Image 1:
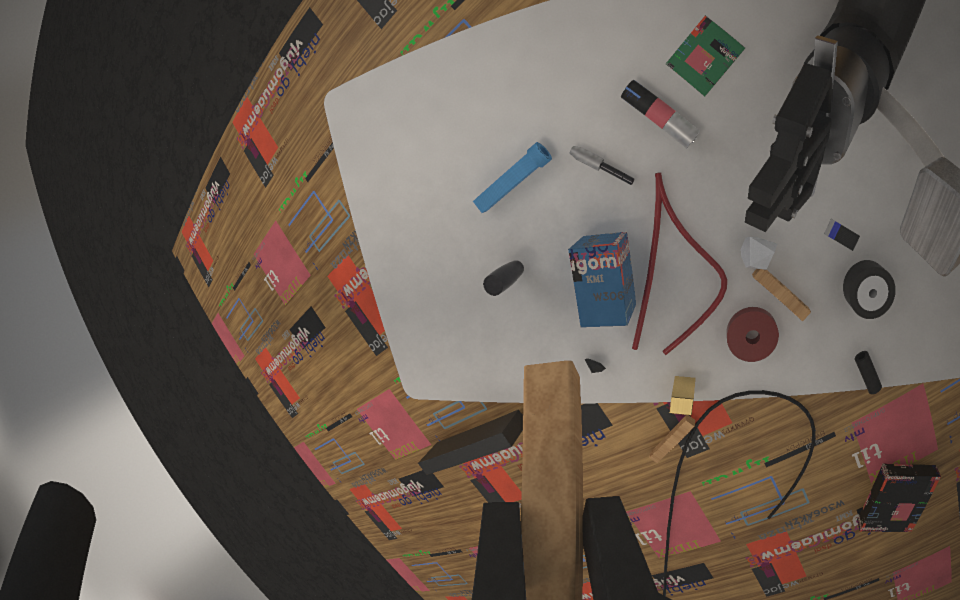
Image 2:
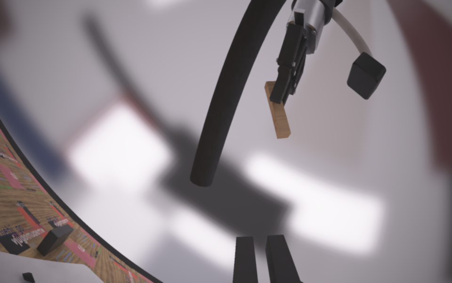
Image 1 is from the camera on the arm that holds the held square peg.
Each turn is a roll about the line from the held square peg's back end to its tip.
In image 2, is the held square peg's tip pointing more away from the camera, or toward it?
toward
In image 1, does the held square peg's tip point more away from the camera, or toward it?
away
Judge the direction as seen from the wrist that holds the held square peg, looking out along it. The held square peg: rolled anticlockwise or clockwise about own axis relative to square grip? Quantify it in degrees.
20 degrees anticlockwise
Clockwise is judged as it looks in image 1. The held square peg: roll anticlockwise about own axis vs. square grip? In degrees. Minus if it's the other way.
20
